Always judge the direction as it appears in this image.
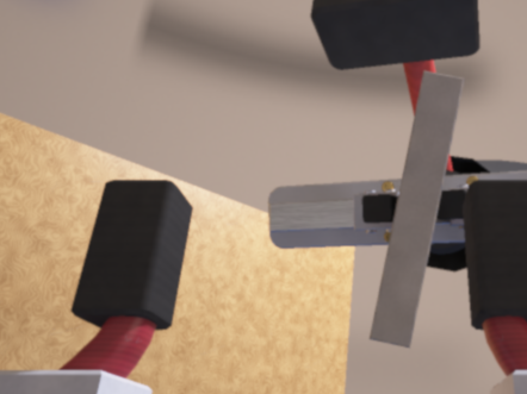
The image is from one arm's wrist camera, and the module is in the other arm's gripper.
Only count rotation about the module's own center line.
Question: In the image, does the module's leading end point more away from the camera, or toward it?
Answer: Toward
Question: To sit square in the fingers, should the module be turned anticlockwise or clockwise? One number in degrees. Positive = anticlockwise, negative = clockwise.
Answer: 14
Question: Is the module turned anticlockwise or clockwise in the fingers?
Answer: Clockwise
